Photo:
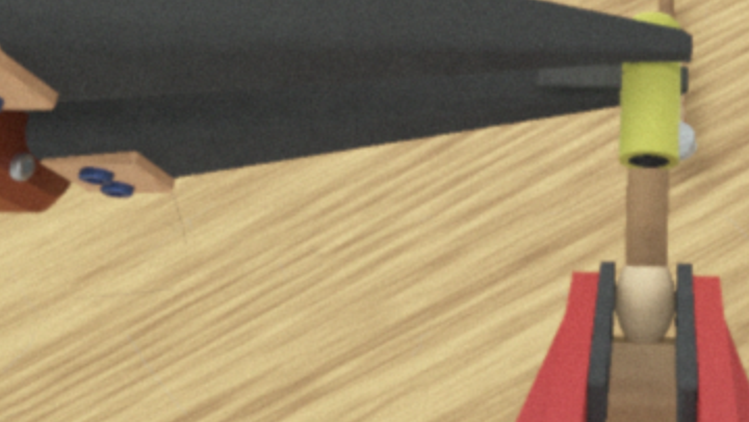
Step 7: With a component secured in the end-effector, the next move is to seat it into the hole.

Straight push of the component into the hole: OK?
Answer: No. Swing the component's rear end 19.0 deg nearer to the camera, pivoting on its leading end. Move the component 3.4 mm further from the camera. Then push it straight in.
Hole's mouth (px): (648,161)
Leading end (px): (648,168)
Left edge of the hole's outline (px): (627,160)
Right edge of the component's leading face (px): (669,169)
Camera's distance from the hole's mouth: 15.7 cm
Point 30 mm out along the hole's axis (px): (643,354)
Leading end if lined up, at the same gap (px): (648,175)
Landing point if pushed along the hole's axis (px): (648,154)
